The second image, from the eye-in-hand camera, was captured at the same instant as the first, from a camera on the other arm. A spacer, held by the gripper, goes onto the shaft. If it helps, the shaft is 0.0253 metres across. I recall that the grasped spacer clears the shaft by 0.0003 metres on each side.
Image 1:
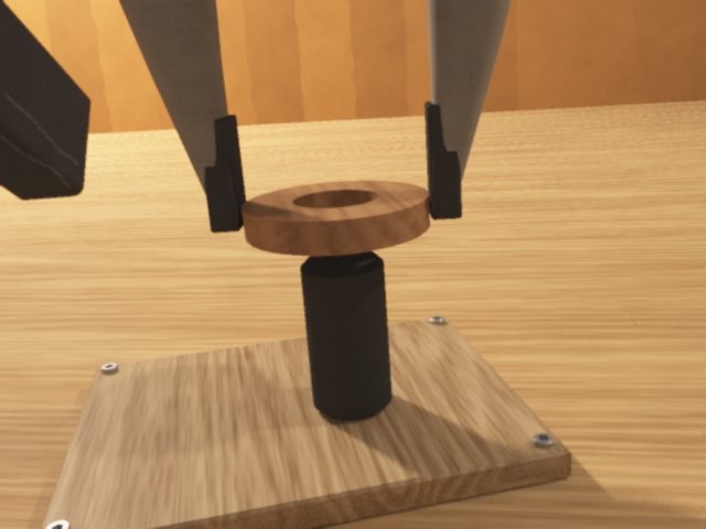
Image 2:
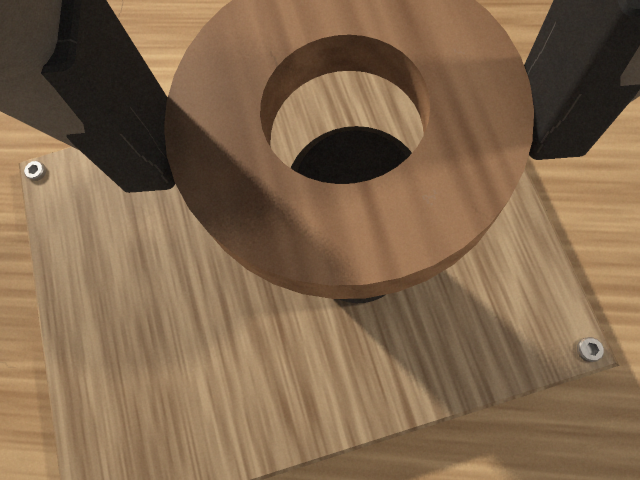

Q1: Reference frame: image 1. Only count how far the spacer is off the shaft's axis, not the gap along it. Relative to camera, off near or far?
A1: Far

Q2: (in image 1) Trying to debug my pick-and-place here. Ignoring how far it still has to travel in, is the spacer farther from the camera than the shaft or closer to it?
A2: Farther

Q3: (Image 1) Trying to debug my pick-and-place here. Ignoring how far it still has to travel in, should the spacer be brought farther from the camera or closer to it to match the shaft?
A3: Closer
